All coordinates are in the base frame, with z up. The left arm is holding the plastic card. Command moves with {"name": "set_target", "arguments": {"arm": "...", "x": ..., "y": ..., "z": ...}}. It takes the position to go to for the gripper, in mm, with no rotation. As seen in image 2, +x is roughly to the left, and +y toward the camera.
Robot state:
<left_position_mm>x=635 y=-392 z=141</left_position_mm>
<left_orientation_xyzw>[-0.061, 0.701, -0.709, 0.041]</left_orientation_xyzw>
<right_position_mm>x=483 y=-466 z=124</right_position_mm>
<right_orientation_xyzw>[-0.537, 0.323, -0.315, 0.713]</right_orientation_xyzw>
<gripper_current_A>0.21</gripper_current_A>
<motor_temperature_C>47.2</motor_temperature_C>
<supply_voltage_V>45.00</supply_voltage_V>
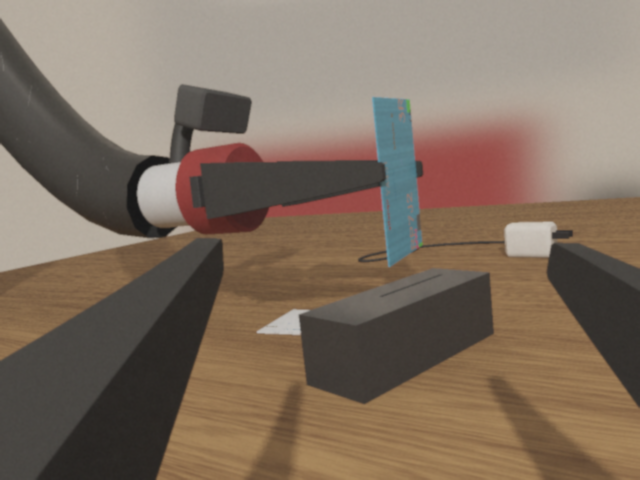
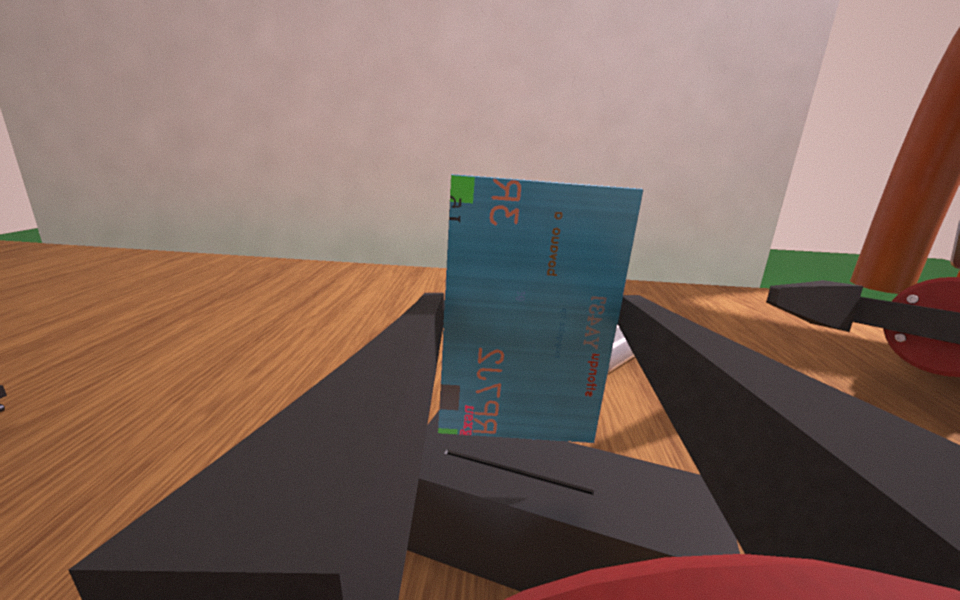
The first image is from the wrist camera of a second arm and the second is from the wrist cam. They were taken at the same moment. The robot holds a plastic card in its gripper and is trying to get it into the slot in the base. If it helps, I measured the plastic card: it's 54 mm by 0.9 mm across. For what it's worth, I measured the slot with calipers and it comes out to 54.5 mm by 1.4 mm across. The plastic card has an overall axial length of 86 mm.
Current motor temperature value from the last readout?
47.2 C
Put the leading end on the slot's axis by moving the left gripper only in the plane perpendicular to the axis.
{"name": "set_target", "arguments": {"arm": "left", "x": 634, "y": -395, "z": 141}}
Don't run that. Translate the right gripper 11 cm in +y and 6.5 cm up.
{"name": "set_target", "arguments": {"arm": "right", "x": 483, "y": -356, "z": 189}}
